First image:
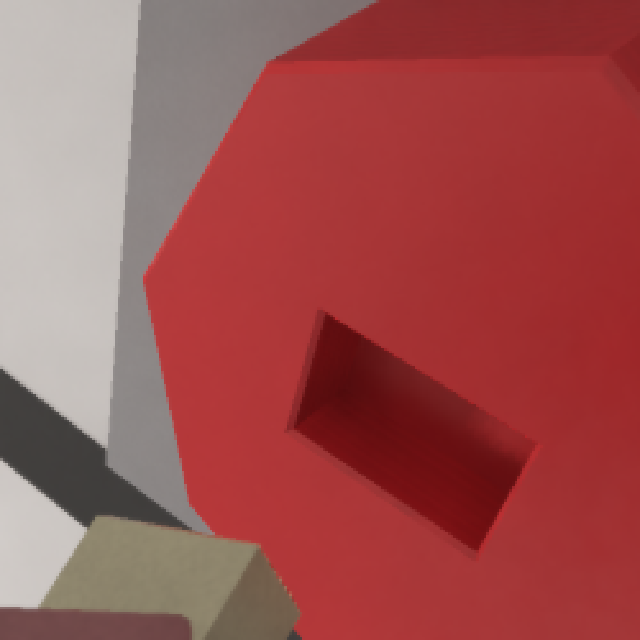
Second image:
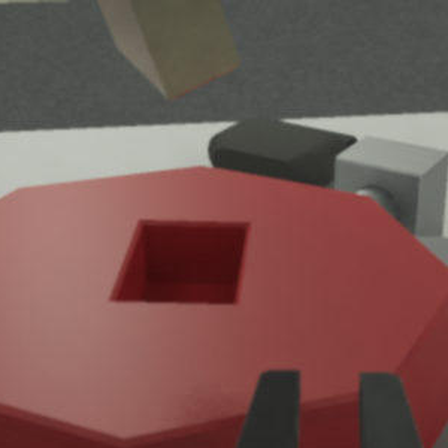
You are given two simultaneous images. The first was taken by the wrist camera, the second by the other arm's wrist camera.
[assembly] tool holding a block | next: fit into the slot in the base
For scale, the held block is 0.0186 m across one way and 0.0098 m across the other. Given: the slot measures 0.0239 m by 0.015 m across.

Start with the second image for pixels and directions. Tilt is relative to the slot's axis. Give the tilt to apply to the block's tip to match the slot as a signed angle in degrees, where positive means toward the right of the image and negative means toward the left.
-17.0°
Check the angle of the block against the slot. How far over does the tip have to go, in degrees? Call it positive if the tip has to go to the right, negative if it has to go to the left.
-17.0°
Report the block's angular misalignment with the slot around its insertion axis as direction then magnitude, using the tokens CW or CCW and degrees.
CCW 27.1
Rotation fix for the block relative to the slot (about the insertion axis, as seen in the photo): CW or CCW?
CW
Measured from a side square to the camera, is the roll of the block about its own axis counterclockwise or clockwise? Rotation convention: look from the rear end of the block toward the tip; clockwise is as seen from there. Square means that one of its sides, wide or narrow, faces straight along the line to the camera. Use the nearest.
counterclockwise
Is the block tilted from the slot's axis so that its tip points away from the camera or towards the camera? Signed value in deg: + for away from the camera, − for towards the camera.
10.7
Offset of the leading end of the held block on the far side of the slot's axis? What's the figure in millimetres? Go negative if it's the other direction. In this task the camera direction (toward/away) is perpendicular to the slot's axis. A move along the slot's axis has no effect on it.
4
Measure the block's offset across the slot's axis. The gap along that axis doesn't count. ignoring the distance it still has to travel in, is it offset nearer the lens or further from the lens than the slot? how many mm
further from the lens, 4 mm
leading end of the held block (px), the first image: (199, 557)
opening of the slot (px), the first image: (399, 438)
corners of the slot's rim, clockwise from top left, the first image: (321, 315), (533, 447), (473, 555), (290, 431)
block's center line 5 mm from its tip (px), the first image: (172, 602)
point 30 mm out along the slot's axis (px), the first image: (201, 609)
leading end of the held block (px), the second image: (178, 60)
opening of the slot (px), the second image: (185, 259)
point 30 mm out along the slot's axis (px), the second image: (174, 32)
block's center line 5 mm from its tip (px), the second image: (164, 24)
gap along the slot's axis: 26 mm
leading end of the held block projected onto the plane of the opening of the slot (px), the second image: (186, 246)
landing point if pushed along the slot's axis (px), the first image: (366, 419)
